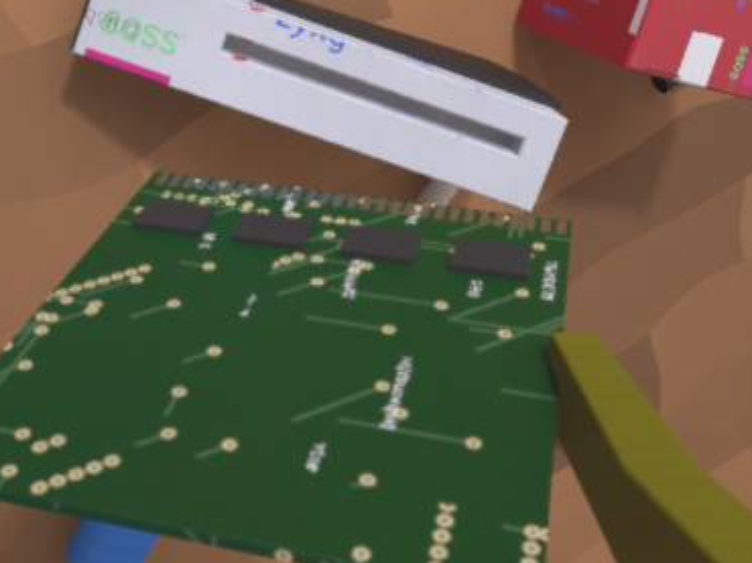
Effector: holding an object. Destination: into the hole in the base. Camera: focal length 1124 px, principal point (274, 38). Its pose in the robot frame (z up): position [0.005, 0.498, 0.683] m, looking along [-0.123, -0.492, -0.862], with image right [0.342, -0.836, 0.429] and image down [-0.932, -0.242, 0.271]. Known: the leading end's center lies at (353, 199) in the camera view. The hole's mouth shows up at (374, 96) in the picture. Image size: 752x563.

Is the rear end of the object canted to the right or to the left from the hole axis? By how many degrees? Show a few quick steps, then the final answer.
Leading end at (353, 199)
50 mm back along its center line: (246, 430)
If it were straight, that would be at (408, 347)
The difference has a component of 158.0 px to the left
At about 10.19 px/mm, that's 158.0 / 10.19 = 15.5 mm
Its rear end leans asin(15.5 / 50) = 18° that way, so its leading end points to the right
=> left, 18 degrees
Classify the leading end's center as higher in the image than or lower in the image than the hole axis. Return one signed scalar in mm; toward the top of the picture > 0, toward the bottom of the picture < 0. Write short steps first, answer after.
Leading end at (353, 199), hole at (374, 96)
Gap along the axis ≈ 58.6 mm
Pushed straight in, it lands at (321, 112)
Its miss has a component of 15.7 px toward the bottom of the picture
Scale that way ≈ 5.13 px/mm
Offset = 15.7 / 5.13 = 3.1 mm
=> -3.1
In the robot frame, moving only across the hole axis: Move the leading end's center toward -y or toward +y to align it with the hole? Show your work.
Move to the right ≈ 10.2 mm, along [0.34, -0.85, 0.40]
Move toward the bottom of the picture ≈ -3.1 mm, along [-0.94, -0.31, 0.14]
y: 10.2 × -0.85 + -3.1 × -0.31 = -7.7 mm
=> -y
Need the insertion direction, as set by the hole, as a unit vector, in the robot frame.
[0.00, -0.42, -0.91]
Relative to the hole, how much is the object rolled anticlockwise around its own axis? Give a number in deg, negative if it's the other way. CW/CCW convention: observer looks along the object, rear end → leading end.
19
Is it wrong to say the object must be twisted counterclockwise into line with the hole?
Yes
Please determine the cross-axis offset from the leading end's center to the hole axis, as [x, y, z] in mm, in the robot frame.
[6.4, -7.7, 3.6]
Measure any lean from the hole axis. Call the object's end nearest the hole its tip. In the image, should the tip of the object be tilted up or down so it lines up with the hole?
down
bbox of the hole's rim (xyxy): [220, 34, 524, 156]
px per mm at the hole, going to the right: 5.2
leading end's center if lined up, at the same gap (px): (425, 177)
